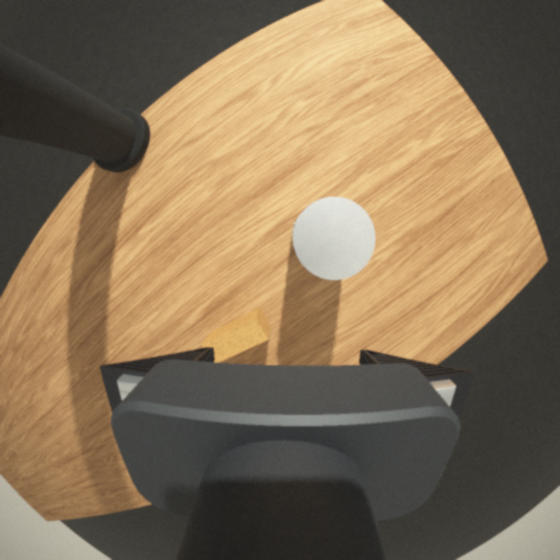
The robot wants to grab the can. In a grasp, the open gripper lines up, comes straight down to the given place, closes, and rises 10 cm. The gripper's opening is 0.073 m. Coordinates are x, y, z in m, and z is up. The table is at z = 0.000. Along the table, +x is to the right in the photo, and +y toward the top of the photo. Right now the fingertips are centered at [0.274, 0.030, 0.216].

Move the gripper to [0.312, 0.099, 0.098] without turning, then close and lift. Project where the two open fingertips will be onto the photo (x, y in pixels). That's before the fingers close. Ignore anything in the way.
[289, 219] and [372, 222]

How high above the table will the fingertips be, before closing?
0.098 m

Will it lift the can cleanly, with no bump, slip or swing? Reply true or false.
true

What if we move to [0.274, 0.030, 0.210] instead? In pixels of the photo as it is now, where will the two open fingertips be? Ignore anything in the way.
[217, 349] and [357, 351]

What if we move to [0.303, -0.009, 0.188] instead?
[275, 391] and [386, 388]
